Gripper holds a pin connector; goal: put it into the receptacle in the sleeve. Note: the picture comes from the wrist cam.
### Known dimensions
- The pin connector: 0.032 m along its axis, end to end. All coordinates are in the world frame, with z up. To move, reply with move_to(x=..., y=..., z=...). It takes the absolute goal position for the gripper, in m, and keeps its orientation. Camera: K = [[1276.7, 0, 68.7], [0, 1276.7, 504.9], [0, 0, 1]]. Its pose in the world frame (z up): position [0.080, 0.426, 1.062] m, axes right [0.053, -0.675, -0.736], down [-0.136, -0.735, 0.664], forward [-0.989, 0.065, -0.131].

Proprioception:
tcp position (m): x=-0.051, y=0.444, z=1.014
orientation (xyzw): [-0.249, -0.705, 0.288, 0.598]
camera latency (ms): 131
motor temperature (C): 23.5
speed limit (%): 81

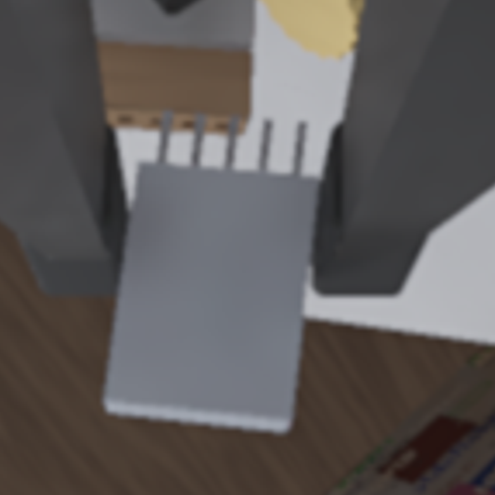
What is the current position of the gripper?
x=-0.051, y=0.444, z=1.014
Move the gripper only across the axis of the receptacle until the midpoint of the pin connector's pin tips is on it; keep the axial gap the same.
move_to(x=-0.055, y=0.449, z=1.019)
